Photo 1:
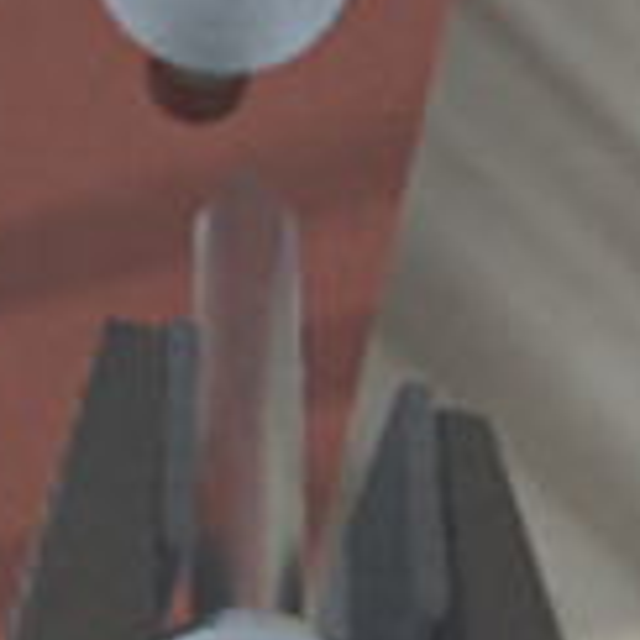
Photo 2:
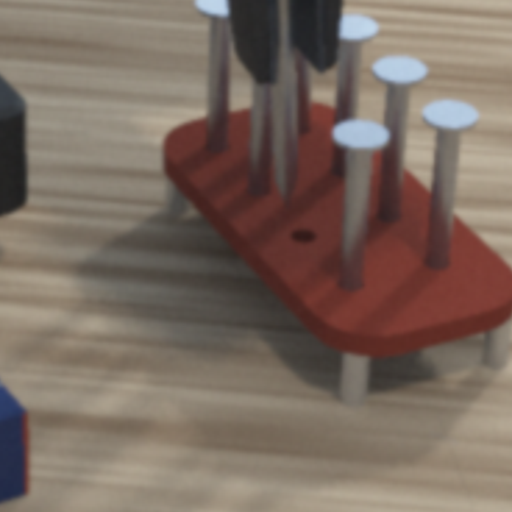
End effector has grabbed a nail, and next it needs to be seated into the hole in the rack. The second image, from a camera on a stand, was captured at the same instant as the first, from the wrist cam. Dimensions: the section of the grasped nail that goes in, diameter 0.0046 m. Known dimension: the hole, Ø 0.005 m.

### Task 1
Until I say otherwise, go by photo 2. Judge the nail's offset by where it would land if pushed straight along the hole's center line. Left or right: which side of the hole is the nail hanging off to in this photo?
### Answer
left

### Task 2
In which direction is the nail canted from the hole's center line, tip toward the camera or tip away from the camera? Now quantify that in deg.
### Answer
away, 1 degree

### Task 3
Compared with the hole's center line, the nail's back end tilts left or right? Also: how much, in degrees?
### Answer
left, 4 degrees
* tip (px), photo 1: (247, 169)
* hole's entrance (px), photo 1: (197, 76)
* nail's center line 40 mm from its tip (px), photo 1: (245, 619)
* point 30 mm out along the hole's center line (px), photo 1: (138, 353)
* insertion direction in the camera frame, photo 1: [0.07, -0.48, 0.88]
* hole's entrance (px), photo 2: (303, 236)
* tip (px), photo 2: (287, 207)
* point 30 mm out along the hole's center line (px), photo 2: (311, 97)
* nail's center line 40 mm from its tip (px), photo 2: (281, 20)
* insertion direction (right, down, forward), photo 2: [-0.04, 0.81, 0.59]
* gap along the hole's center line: 6.3 mm
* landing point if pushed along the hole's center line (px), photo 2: (285, 235)
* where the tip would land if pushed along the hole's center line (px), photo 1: (256, 117)

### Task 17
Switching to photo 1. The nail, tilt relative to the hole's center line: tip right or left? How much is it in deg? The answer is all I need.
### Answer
left, 4 degrees
